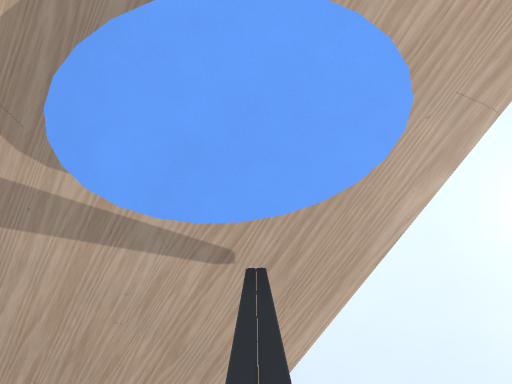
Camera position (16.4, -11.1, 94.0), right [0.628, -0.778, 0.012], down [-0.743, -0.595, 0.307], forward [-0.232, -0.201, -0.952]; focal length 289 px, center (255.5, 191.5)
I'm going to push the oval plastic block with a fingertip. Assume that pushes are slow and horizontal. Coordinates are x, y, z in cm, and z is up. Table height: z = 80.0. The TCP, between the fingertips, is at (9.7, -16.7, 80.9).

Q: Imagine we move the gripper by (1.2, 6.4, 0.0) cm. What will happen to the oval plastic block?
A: It slides, and turns clockwise by about 15° (seen from above).
